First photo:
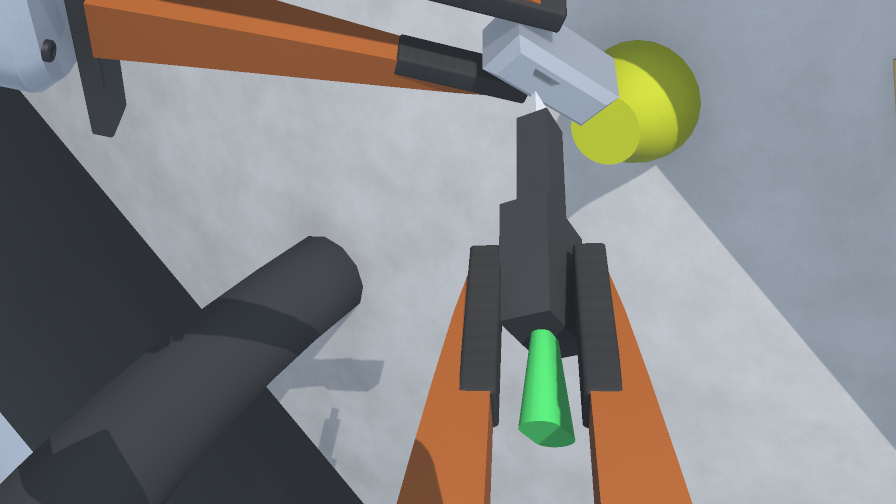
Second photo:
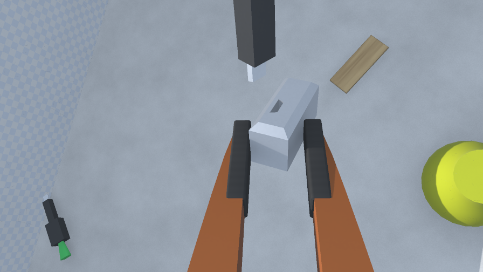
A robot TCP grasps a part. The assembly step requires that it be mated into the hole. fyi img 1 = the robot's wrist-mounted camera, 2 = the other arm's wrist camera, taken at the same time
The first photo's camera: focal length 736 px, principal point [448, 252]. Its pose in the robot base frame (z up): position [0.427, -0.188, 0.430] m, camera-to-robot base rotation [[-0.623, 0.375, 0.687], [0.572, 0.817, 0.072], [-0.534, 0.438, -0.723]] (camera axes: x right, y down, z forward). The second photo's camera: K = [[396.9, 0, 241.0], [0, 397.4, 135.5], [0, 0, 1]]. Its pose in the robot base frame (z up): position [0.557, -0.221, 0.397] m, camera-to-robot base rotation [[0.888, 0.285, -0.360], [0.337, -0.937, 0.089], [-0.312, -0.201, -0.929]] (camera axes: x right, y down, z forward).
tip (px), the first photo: [539, 101]
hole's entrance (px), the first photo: [544, 78]
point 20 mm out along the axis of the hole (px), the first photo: [549, 143]
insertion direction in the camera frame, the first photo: [0.02, -0.85, 0.53]
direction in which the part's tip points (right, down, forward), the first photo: [0.05, -0.83, 0.55]
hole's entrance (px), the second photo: [277, 106]
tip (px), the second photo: [258, 77]
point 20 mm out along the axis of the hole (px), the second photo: [277, 52]
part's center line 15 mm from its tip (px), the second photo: [255, 32]
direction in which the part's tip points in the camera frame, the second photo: [0.07, 0.74, 0.67]
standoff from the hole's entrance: 13.9 mm
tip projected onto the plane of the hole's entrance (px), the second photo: [259, 114]
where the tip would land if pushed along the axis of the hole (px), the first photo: [536, 57]
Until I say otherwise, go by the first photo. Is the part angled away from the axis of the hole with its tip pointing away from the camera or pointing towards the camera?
away
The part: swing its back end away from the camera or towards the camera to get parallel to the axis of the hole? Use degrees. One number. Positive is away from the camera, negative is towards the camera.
1.5
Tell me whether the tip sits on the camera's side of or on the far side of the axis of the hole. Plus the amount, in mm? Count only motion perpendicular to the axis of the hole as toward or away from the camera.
7.1 mm to the camera's side
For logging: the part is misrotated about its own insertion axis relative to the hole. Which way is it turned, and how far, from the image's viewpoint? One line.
clockwise 23.6 degrees
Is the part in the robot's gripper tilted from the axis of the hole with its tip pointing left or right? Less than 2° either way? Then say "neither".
neither
